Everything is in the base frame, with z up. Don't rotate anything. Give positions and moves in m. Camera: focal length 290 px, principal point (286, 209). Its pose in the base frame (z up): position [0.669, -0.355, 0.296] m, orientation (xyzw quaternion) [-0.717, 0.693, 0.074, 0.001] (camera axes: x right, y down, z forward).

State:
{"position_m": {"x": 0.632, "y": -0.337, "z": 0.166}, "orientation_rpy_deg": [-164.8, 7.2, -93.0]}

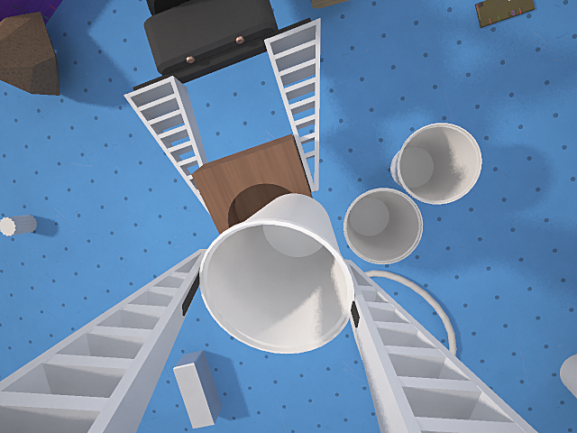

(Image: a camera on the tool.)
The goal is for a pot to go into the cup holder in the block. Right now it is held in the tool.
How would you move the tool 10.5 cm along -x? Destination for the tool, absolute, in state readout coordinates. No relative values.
{"x": 0.527, "y": -0.337, "z": 0.166}
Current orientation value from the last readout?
[-164.8, 7.2, -93.0]
